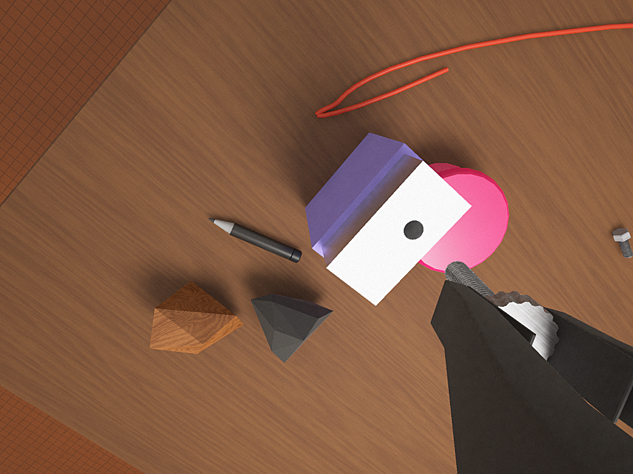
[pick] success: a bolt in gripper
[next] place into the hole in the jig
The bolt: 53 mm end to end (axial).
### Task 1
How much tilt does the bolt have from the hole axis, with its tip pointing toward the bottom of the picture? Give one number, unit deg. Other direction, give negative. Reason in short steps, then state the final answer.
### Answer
Tip at (456, 271)
10 mm back along its center line: (464, 281)
If it were straight, that would be at (466, 282)
The difference has a component of 0.9 px toward the top of the picture
At about 2.38 px/mm, that's 0.9 / 2.38 = 0.4 mm
Its rear end leans asin(0.4 / 10) = 2° that way, so its tip points toward the bottom of the picture
=> 2

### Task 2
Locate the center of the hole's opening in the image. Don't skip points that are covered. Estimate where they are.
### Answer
(413, 230)

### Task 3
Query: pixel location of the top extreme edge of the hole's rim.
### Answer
(414, 220)

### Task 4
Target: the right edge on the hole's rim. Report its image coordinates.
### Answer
(423, 229)

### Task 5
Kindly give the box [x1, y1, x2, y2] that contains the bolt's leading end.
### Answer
[444, 260, 468, 282]

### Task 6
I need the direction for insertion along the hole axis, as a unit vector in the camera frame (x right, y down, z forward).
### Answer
[-0.07, -0.32, 0.95]

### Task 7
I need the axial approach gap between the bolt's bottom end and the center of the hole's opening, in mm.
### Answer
57.5 mm

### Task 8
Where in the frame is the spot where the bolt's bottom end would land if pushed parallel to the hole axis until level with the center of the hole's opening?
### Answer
(413, 230)
